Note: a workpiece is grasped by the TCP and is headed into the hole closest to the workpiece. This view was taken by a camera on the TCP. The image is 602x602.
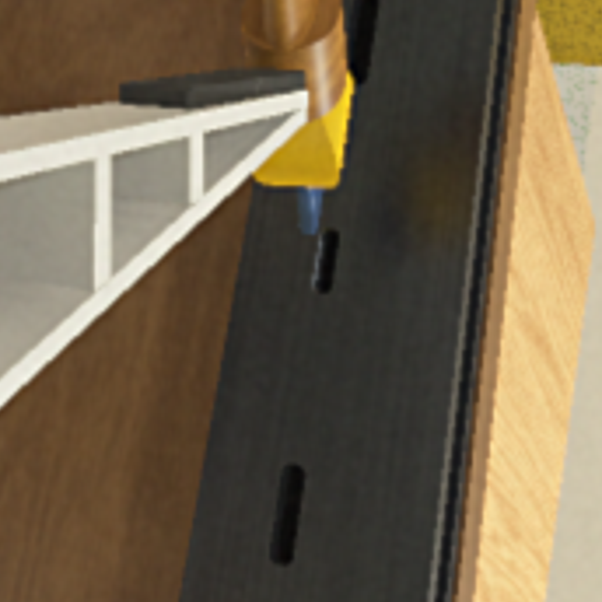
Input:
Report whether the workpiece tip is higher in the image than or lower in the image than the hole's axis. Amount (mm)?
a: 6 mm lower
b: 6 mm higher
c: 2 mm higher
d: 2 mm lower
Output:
b

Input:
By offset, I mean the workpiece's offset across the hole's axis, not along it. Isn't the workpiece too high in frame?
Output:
Yes
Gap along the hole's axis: 14 mm

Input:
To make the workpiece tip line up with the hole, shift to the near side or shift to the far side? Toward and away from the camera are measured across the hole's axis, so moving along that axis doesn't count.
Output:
Far side
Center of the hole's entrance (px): (326, 260)
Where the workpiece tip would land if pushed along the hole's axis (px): (348, 226)

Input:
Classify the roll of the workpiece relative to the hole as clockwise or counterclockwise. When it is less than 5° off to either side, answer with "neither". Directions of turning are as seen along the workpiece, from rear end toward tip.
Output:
Counterclockwise

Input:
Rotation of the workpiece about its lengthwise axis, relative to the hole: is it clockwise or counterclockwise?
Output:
Counterclockwise

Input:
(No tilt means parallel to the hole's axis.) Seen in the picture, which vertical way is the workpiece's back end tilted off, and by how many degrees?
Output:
Up, 35°

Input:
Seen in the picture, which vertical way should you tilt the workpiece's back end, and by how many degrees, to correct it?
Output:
Down, 35°
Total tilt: 35°
